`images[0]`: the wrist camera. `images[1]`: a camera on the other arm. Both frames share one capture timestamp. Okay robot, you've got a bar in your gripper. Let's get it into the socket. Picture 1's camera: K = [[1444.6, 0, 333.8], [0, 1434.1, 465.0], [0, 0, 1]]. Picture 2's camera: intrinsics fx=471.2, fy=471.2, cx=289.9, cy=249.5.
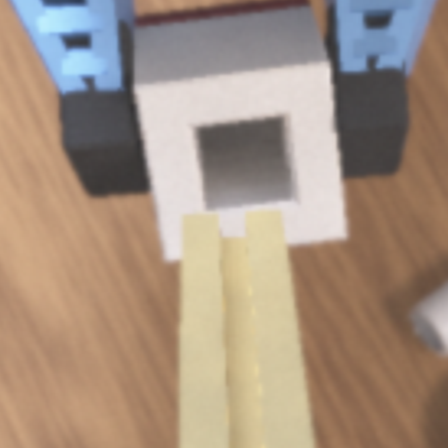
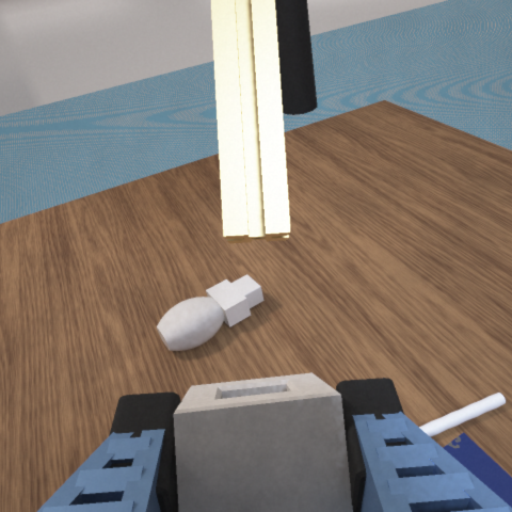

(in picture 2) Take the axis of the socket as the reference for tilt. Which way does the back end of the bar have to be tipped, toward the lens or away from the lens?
Away from the lens
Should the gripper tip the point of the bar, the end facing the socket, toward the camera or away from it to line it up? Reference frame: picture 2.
Toward the camera
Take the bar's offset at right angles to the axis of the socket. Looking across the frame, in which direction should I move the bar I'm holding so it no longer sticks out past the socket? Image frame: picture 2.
To the left.
